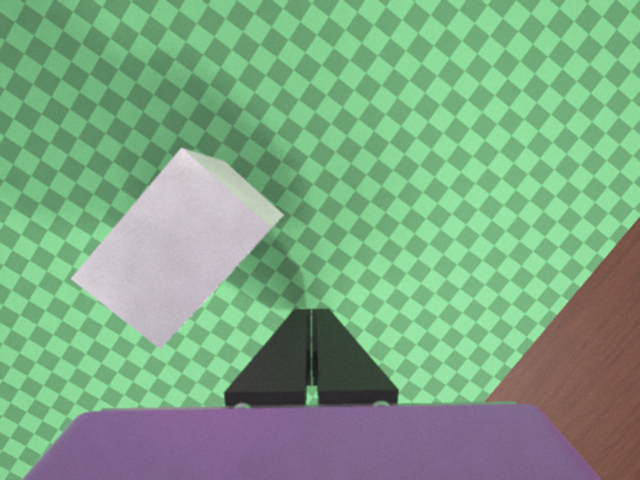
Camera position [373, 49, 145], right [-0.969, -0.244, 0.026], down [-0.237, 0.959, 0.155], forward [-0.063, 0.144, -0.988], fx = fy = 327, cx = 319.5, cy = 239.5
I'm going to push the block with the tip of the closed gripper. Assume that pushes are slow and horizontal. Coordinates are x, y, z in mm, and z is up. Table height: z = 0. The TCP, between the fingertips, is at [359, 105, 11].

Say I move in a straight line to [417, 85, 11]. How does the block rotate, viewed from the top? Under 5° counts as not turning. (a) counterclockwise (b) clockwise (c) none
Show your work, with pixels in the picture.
The push goes from [311, 323] to [187, 248].
In the picture, it goes mostly left.
The center of mass is at [197, 240]. Projected to the push's height, it's at [207, 236].
The push's line passes below the center of mass.
Pushing left, below the center of mass, turns it clockwise.
Answer: b

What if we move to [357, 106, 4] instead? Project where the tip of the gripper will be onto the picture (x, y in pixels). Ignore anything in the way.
[316, 320]
